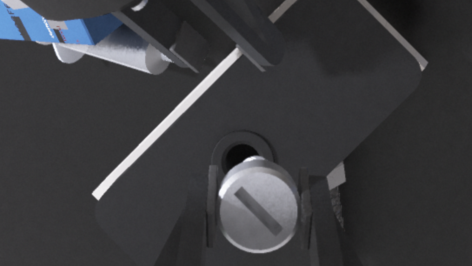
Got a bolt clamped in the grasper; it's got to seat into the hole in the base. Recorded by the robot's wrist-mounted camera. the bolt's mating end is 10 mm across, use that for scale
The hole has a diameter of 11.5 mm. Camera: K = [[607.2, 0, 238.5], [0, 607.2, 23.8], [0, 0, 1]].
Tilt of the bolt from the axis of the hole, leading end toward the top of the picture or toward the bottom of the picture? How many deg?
Down, 1°
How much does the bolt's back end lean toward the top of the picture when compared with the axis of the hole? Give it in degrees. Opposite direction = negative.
+1
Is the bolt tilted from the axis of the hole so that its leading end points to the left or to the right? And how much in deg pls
Left, 1°
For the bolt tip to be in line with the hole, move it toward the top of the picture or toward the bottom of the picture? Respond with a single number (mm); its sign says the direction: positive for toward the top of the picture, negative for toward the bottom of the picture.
-4
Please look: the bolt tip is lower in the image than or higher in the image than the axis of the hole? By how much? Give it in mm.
Higher, 4 mm
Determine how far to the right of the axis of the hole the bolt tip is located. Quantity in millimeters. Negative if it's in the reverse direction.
+4
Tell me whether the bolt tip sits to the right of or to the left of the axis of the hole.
Right
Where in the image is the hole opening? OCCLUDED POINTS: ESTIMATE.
(242, 162)
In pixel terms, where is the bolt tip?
(256, 173)
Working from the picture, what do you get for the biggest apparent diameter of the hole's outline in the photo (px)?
35 px
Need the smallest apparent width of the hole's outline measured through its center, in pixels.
35 px
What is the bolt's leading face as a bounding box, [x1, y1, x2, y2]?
[239, 155, 273, 190]
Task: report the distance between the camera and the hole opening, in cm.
20.3 cm
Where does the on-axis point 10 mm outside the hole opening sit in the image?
(241, 170)
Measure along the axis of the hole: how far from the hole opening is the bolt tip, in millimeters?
Hard to tell from nearly end-on: roughly 15 to 36 mm. A look from the side would settle it.
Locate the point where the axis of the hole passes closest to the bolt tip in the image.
(240, 187)
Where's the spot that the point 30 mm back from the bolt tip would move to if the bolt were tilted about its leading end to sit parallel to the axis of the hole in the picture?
(256, 206)
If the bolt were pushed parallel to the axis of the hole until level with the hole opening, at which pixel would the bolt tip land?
(256, 149)
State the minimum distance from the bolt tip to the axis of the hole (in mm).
6 mm
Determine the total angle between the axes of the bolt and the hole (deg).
1°
